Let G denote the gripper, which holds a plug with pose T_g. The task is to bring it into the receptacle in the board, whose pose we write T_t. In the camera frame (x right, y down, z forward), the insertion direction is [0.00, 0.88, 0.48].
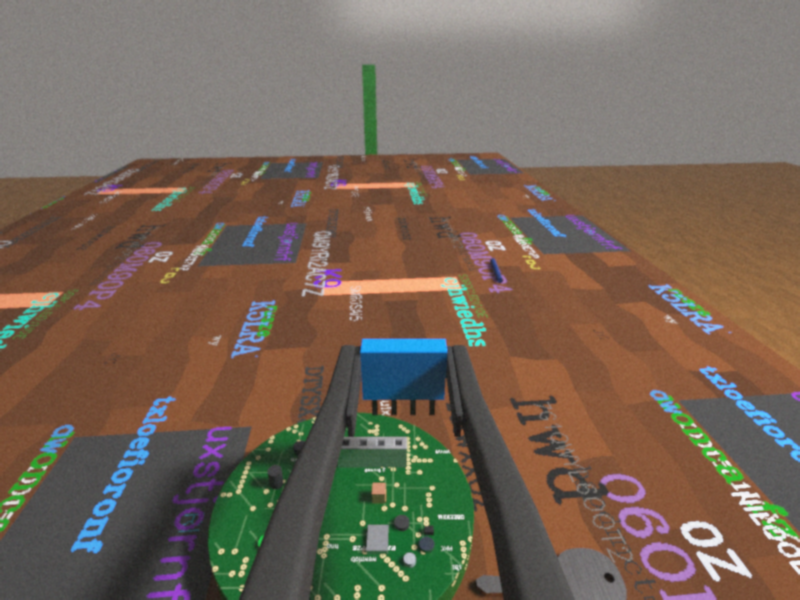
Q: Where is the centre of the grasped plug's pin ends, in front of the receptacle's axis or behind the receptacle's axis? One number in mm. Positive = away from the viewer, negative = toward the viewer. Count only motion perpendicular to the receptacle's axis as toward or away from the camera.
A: -5
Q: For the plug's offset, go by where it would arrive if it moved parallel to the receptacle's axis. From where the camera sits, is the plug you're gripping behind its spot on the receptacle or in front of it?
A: In front
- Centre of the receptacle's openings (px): (372, 442)
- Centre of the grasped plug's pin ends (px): (403, 413)
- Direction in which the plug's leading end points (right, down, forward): [0.00, 0.88, 0.48]
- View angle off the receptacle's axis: 45°
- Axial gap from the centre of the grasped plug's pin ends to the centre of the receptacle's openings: 22 mm
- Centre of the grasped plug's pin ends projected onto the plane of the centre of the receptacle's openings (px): (403, 450)
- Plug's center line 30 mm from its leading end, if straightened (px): (403, 355)
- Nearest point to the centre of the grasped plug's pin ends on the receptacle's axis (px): (370, 405)
